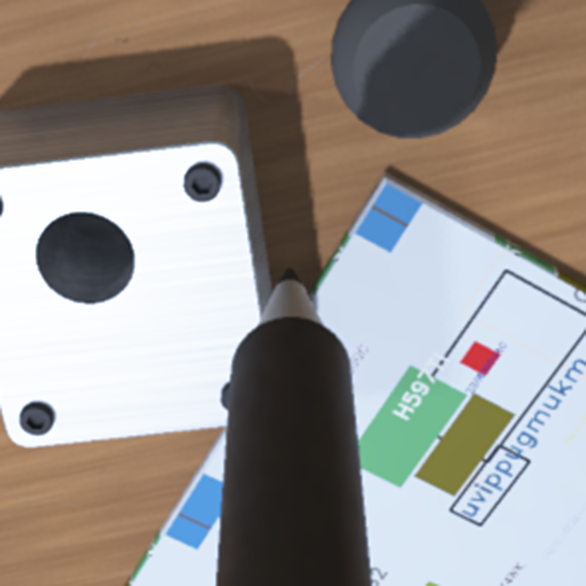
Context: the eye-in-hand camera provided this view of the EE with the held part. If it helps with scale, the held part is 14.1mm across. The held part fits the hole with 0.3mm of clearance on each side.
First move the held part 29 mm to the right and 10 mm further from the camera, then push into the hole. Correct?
Not yet. That move goes the wrong way. Tilt the held part's back end 3° further from the camera, pivoting on its leading end. Move the held part 29 mm to the left and 10 mm further from the camera. Then slide it straight in.

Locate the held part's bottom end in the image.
(289, 272)

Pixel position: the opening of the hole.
(85, 258)

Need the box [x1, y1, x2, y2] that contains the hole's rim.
[34, 210, 135, 304]

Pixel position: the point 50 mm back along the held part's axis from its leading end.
(291, 442)

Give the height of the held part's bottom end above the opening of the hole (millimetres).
16 mm

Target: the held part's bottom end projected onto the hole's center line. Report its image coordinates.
(71, 304)

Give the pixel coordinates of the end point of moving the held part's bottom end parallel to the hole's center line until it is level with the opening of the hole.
(290, 228)

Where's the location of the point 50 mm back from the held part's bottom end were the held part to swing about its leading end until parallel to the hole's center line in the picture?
(286, 464)
